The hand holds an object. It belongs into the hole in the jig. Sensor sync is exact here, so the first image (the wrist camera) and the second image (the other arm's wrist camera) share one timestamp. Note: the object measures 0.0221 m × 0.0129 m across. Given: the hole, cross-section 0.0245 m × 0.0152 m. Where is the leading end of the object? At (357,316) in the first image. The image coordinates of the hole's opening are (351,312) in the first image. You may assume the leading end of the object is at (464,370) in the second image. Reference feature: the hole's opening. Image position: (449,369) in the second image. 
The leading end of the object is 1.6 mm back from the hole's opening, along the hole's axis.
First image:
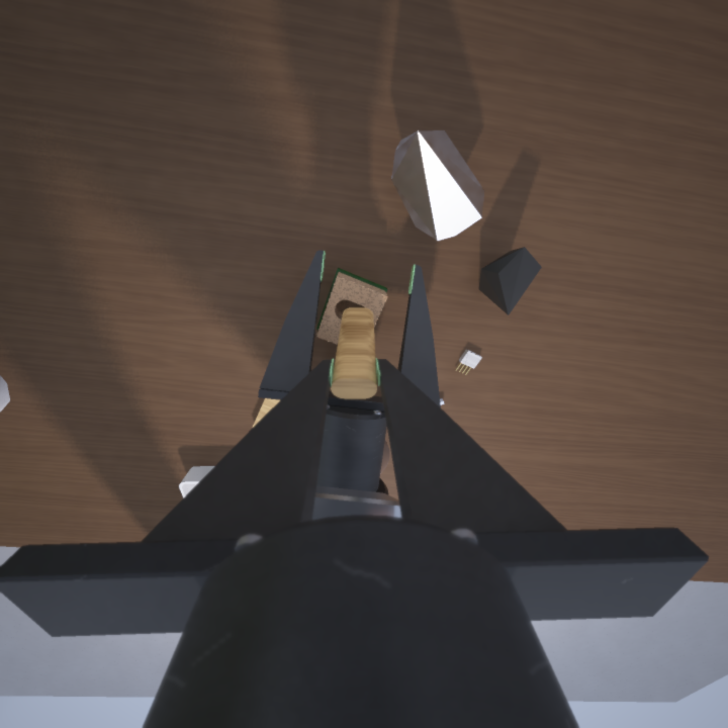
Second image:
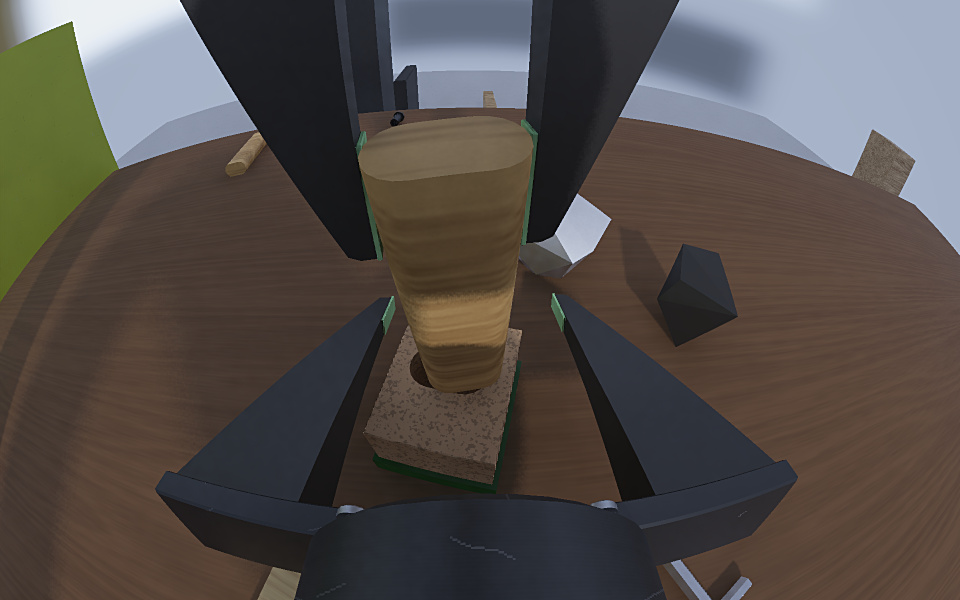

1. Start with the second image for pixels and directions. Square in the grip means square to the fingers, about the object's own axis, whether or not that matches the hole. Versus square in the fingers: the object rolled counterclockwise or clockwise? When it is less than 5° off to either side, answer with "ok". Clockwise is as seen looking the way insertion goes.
ok
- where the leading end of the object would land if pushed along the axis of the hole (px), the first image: (357,315)

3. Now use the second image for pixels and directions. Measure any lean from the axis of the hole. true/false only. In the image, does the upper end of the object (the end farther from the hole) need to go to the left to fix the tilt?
false

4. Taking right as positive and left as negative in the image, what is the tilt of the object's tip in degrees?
2°

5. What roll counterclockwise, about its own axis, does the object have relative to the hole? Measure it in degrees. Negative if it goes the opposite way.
+22

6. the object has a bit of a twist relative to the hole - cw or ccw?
ccw
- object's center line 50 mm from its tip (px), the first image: (355,357)

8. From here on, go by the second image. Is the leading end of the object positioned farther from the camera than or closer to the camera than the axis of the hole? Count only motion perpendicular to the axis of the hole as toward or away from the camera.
closer

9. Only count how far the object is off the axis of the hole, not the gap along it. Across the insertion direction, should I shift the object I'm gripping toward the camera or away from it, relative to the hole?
I should shift it away from the camera.
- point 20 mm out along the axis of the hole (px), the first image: (351,321)
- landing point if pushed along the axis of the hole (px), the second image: (464,373)

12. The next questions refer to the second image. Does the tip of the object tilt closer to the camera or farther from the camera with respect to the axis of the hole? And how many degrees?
farther, 11°
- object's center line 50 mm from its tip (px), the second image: (455,268)

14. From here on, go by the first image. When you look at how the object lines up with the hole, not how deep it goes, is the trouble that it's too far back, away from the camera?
Yes

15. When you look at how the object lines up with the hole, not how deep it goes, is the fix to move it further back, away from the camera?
No
